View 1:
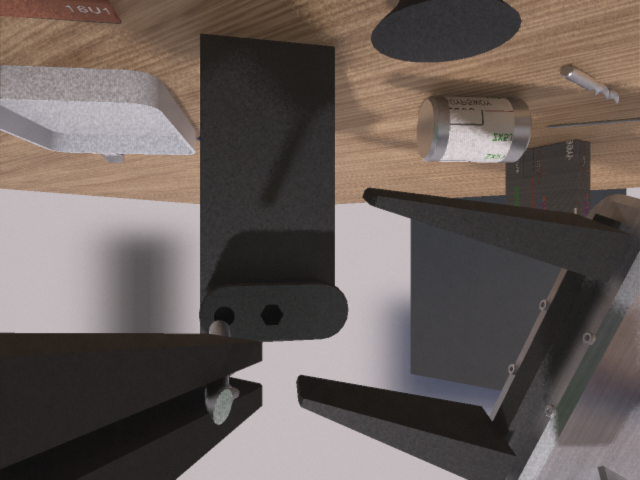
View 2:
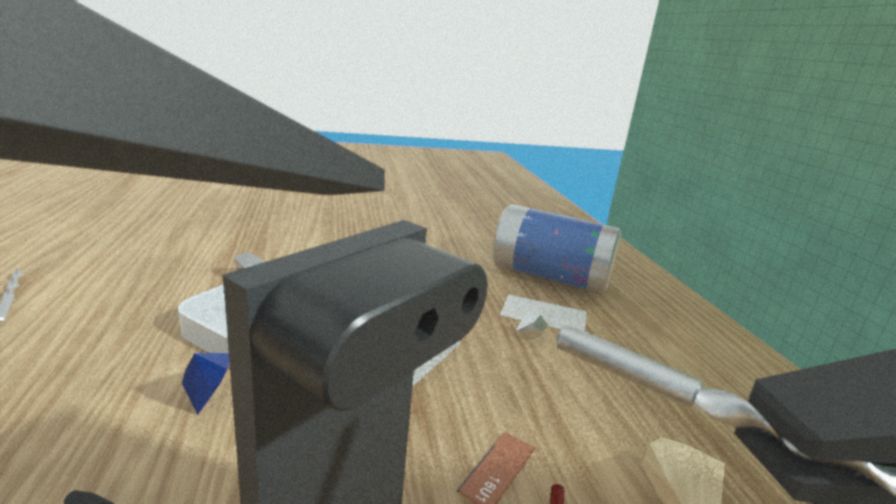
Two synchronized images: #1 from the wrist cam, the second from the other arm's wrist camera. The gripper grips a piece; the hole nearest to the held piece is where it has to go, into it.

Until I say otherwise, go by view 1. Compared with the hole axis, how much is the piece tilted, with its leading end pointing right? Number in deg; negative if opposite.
0
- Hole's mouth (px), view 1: (224, 316)
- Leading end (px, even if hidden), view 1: (219, 329)
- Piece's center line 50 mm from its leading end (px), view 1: (221, 375)
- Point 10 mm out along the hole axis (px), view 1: (224, 321)
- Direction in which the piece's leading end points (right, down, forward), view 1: [-0.22, 0.00, 0.97]
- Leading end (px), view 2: (560, 335)
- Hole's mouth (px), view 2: (470, 300)
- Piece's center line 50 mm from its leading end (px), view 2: (807, 443)
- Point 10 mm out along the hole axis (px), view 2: (502, 314)
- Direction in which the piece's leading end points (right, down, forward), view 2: [-0.79, -0.31, 0.53]
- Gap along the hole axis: 25 mm
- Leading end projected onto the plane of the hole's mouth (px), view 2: (474, 298)
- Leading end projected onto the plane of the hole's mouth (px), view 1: (218, 316)
